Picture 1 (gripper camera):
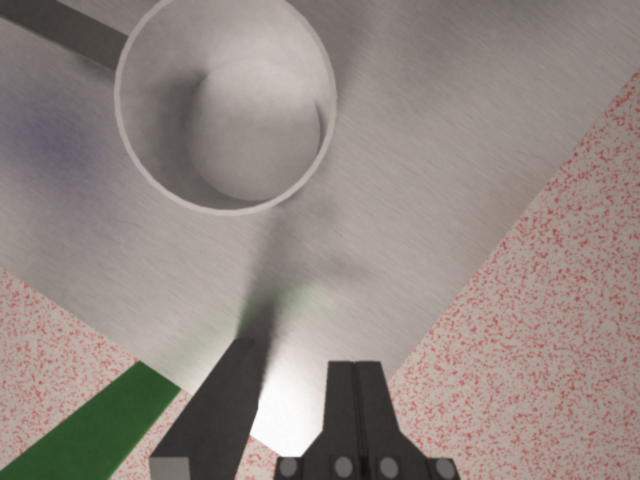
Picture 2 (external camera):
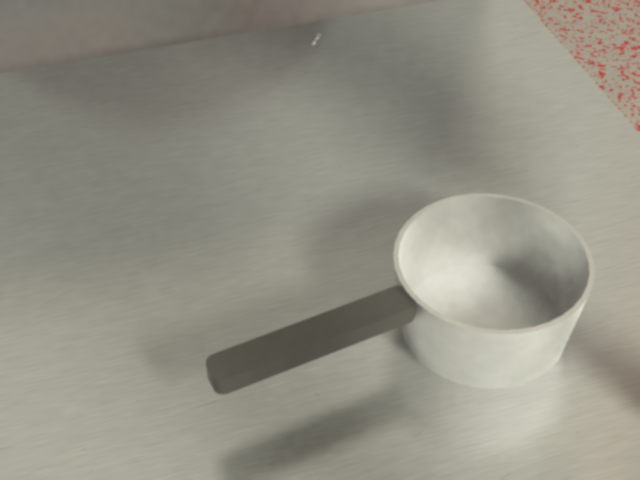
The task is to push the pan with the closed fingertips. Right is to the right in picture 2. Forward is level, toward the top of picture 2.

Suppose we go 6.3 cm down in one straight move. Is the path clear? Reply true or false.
true
